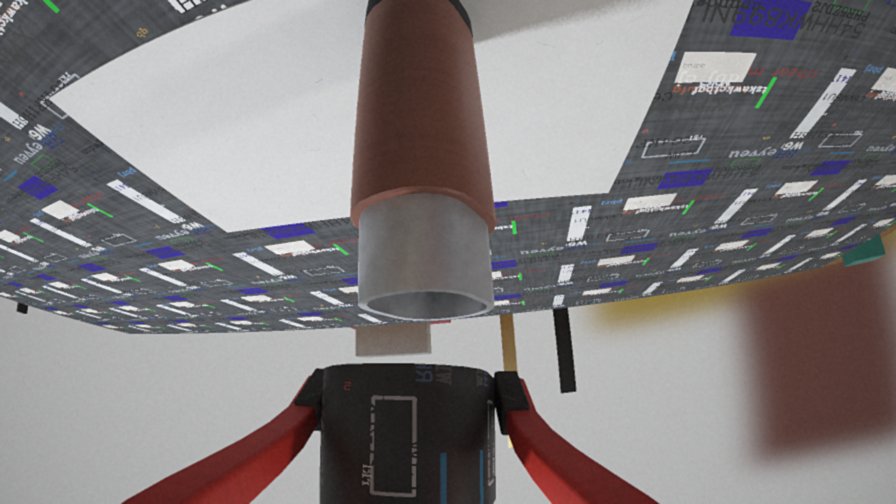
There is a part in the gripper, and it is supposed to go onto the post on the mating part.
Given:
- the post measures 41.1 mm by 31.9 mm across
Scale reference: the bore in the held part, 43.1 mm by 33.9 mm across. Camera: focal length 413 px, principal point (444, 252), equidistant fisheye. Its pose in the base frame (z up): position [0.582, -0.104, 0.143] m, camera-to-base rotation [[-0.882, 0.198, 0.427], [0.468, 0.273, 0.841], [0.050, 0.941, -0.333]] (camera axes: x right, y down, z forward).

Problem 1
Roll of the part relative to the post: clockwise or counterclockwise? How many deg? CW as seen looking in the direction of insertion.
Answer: Clockwise, 16°
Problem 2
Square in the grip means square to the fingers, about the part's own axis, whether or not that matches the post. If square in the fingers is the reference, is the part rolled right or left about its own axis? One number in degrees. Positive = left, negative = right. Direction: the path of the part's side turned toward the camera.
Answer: 12
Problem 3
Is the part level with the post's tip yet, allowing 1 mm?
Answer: No
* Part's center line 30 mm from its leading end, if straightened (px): (419, 494)
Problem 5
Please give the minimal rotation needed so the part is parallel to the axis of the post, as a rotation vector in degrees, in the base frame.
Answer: [-5, -1, 0]
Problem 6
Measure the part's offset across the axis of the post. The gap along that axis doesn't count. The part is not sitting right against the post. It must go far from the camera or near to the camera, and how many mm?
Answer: Far from the camera, by 7.7 mm.
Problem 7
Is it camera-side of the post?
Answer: Yes.
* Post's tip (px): (429, 307)
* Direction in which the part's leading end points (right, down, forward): [0.00, -0.92, 0.40]
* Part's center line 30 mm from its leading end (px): (412, 495)
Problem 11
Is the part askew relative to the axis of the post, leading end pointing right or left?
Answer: Right
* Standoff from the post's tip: 1.92 cm
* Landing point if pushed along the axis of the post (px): (410, 301)
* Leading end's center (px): (413, 376)
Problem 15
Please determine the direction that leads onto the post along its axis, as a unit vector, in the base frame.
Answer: [0.00, 0.00, -1.00]
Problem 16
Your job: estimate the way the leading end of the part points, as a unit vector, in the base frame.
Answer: [-0.01, 0.09, -1.00]
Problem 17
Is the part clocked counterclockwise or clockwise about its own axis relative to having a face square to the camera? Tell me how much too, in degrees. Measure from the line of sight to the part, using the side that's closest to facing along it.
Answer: Counterclockwise, 17°
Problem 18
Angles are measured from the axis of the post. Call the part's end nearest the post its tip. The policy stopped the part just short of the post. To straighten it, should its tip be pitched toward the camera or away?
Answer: Its tip should be pitched toward the camera.
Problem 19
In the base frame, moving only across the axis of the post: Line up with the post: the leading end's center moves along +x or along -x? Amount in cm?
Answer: -x, 0.02 cm
